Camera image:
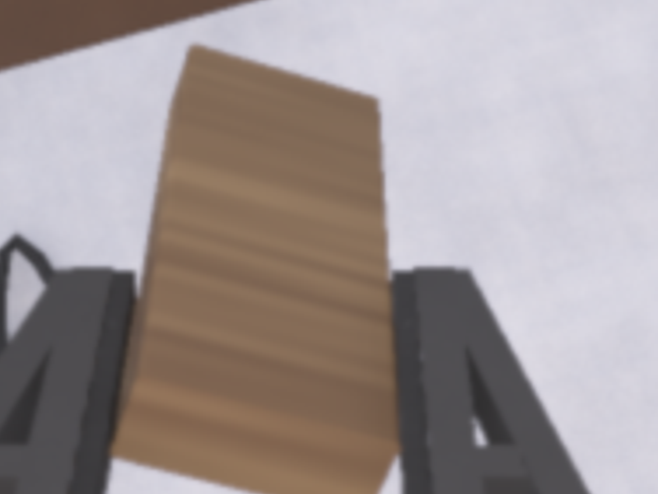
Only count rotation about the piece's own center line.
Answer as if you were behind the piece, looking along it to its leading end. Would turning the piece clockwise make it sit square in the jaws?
No

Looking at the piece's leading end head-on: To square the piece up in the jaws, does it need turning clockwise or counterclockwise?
Clockwise
